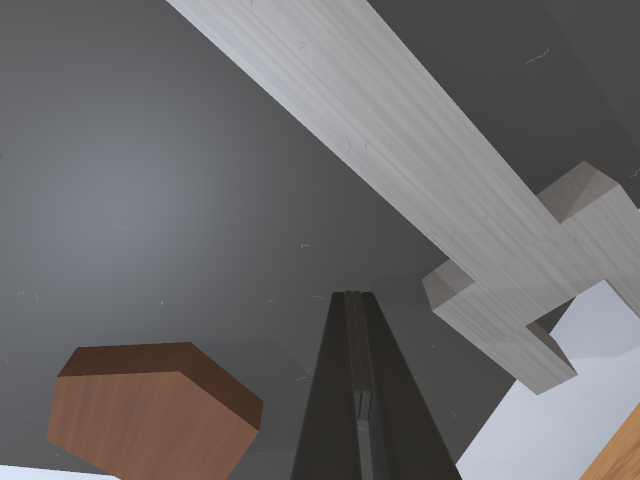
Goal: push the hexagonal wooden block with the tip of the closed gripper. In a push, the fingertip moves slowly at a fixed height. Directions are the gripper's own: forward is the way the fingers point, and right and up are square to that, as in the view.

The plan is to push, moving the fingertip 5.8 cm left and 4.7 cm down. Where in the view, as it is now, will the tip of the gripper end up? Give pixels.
[191, 397]

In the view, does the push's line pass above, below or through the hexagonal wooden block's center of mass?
Through it

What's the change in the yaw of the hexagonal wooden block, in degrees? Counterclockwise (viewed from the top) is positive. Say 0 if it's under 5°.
0
